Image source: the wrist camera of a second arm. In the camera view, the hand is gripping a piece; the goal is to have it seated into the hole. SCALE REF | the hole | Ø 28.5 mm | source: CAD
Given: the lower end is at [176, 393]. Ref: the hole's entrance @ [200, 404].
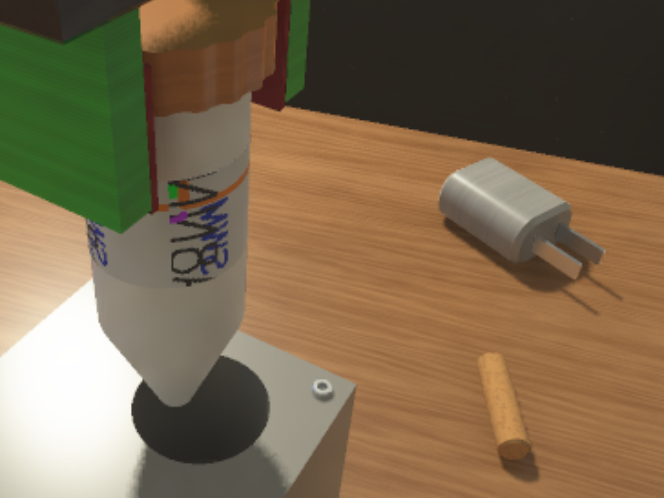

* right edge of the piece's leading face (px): [192, 392]
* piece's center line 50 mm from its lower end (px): [166, 199]
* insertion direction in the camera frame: [-0.02, 0.81, 0.59]
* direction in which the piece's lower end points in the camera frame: [-0.02, 0.81, 0.59]
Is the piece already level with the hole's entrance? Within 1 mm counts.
yes
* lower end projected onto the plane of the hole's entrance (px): [176, 393]
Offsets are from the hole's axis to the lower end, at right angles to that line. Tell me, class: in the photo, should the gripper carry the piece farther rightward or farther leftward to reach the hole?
It should carry it farther rightward.
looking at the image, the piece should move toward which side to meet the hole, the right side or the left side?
the right side
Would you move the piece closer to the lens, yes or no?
Yes
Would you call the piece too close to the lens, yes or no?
No
